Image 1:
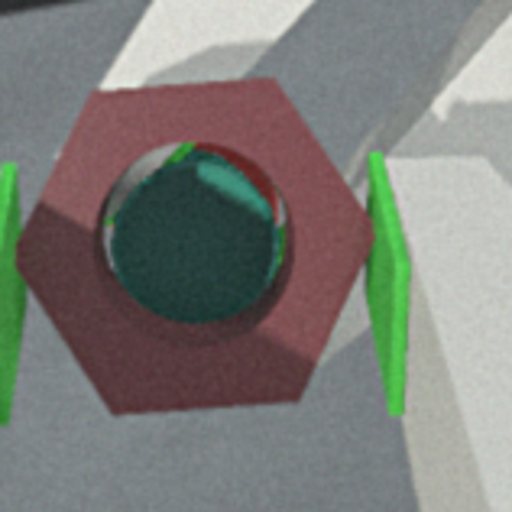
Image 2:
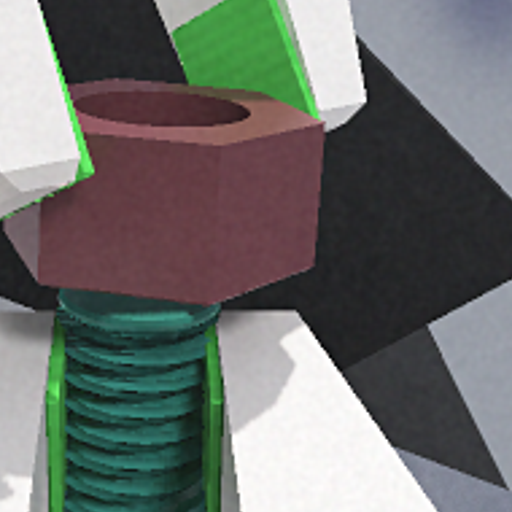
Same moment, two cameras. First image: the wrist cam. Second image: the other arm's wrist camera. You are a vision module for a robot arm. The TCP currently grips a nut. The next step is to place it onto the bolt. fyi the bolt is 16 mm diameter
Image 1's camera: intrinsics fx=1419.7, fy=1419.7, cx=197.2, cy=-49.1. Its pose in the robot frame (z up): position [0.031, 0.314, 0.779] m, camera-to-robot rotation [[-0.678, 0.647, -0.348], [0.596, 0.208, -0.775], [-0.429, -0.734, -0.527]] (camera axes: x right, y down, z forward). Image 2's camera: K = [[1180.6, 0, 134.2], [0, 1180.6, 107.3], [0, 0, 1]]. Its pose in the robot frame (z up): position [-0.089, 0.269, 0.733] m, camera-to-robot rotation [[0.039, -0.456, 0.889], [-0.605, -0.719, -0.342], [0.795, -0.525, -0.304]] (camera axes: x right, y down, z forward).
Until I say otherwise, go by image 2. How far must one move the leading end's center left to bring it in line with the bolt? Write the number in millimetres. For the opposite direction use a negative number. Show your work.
Leading end at (154, 250), bolt at (139, 291)
Gap along the axis ≈ 4.5 mm
Pushed straight on, it lands at (151, 296)
Its miss has a component of 12.7 px right
Scale that way ≈ 10.57 px/mm
Offset = 12.7 / 10.57 = 1.2 mm
=> +1.2
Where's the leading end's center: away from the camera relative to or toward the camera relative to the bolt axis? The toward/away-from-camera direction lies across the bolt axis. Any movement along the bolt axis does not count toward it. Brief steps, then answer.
Leading end at (154, 250), bolt at (139, 291)
Gap along the axis ≈ 4.5 mm
Pushed straight on, it lands at (151, 296)
Its miss has a component of 4.5 px toward the camera
Scale that way ≈ 3.81 px/mm
Offset = 4.5 / 3.81 = 1.2 mm
=> toward
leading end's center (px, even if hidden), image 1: (195, 230)
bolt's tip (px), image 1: (195, 245)
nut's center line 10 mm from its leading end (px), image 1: (194, 240)
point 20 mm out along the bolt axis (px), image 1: (196, 267)
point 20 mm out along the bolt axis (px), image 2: (149, 85)
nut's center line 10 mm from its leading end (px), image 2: (159, 146)
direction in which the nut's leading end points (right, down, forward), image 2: [-0.05, 0.98, 0.20]
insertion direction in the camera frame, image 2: [-0.04, 0.98, 0.21]
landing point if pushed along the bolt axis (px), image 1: (195, 227)
